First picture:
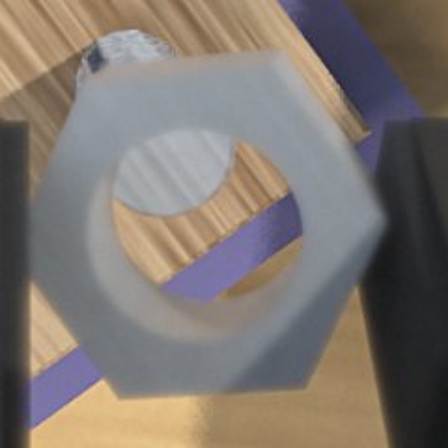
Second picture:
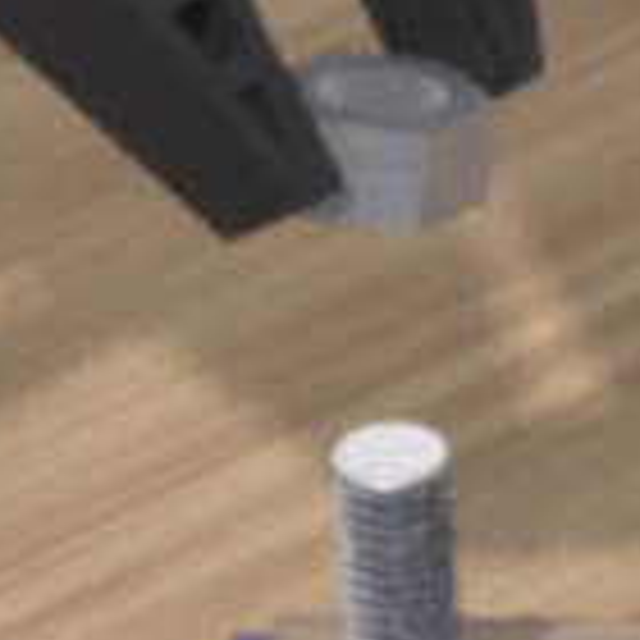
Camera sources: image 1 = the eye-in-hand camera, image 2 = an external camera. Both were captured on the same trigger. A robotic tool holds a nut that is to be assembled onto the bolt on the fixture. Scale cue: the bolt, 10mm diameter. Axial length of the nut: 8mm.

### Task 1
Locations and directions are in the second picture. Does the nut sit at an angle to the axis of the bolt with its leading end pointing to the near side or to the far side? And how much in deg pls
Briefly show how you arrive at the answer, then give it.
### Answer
If it were straight, the nut would be seen about 60° from end-on
It's seen about 68° from end-on
Its tail end leans 68 - 60 = 8° to the far side, so its leading end points to the near side
=> 8° to the near side

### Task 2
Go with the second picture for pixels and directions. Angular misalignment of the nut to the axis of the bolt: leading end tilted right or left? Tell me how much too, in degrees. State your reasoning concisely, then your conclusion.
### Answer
Leading end at (374, 190)
10 mm back along its center line: (382, 74)
If it were straight, that would be at (366, 81)
The difference has a component of 17.3 px right
At about 12.64 px/mm, that's 17.3 / 12.64 = 1.4 mm
Its tail end leans asin(1.4 / 10) = 8° that way, so its leading end points left
=> 8° left

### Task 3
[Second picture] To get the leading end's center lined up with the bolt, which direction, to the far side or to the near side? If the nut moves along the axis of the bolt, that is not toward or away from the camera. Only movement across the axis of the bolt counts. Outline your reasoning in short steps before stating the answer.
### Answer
Leading end at (374, 190), bolt at (389, 453)
Gap along the axis ≈ 25.4 mm
Pushed straight on, it lands at (395, 459)
Its miss has a component of 6.2 px to the near side
Scale that way ≈ 6.56 px/mm
Offset = 6.2 / 6.56 = 0.9 mm
=> far side
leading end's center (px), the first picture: (209, 204)
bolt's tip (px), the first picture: (163, 149)
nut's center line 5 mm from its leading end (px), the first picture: (200, 222)
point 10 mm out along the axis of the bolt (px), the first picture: (177, 174)
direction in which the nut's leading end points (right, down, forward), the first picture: [0.19, -0.15, 0.97]
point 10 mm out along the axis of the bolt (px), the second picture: (381, 348)
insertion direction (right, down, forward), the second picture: [0.04, 0.87, 0.49]
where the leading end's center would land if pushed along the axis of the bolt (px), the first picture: (169, 135)

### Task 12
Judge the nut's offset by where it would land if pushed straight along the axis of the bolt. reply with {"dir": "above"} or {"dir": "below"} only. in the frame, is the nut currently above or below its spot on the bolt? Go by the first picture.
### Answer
{"dir": "above"}

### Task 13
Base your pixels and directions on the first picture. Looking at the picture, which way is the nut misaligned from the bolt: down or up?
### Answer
Up

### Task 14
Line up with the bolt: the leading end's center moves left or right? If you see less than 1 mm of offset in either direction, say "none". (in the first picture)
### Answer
none
